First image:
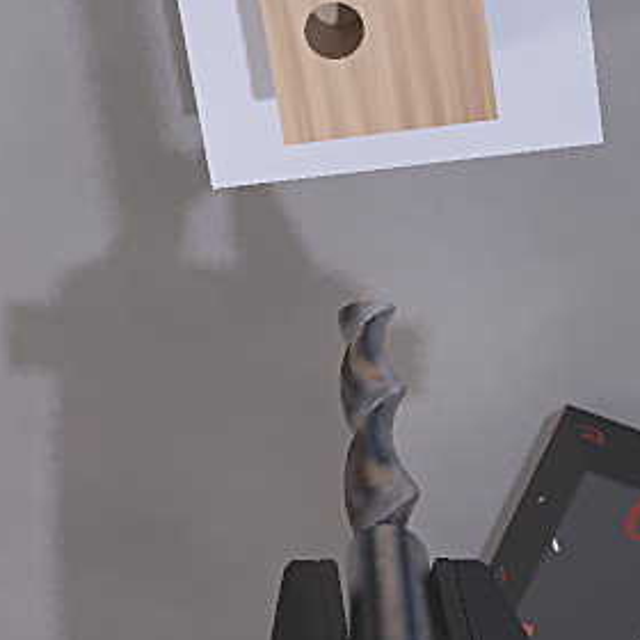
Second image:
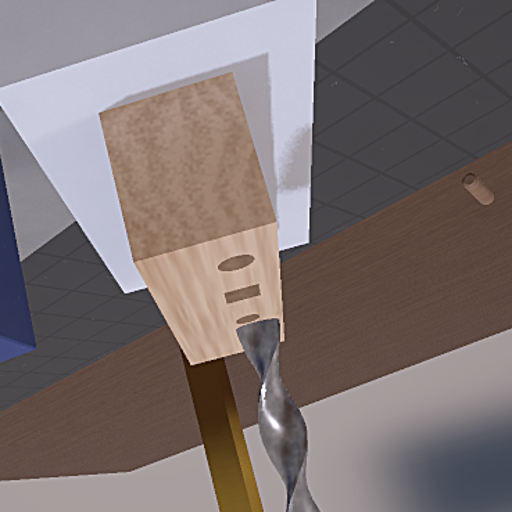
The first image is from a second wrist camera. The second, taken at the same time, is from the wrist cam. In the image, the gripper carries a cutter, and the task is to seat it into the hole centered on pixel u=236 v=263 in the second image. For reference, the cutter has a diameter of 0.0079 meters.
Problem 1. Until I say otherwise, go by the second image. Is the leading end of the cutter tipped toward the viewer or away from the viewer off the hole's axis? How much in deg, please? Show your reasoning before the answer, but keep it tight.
If it were straight, the cutter would be seen about 74° from end-on
It's seen about 70° from end-on
Its rear end leans 74 - 70 = 4° toward the viewer, so its leading end points away from the viewer
Final answer: 4° away

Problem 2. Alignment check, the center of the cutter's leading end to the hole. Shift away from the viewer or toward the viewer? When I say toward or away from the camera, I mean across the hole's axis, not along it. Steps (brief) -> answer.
The second image: leading end at [257, 324], hole at [236, 263]
The first image: leading end at [366, 312], hole at [334, 30]
Let g be the gap along the axis, d the offset away from the second image's camera, and s the offset to the right in the second image
s ≈ 0.8 mm
In the second image it looks 11.5 mm out along the axis: 0.93 g + 0.36 d = 11.5
In the first image it looks 36.8 mm out along the axis: 0.23 g - 0.94 d + 0.26 s = 36.8
Solving: g = 25.1 mm, d = -32.8 mm
Final answer: Away

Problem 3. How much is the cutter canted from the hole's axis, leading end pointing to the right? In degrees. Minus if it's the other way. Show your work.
Leading end at [257, 324]
30 mm back along its center line: [297, 491]
If it were straight, that would be at [303, 490]
The difference has a component of 5.7 px to the left
At about 6.12 px/mm, that's 5.7 / 6.12 = 0.9 mm
Its rear end leans asin(0.9 / 30) = 2° that way, so its leading end points to the right
Final answer: 2
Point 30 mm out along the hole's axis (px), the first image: [328, 87]
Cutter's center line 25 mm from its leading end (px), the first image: [375, 418]
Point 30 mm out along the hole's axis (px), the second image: [270, 388]
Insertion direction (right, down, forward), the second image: [-0.21, -0.93, 0.29]
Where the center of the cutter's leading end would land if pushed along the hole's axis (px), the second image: [223, 200]
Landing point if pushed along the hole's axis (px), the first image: [366, 240]

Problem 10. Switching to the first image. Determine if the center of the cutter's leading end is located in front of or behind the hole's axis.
Behind
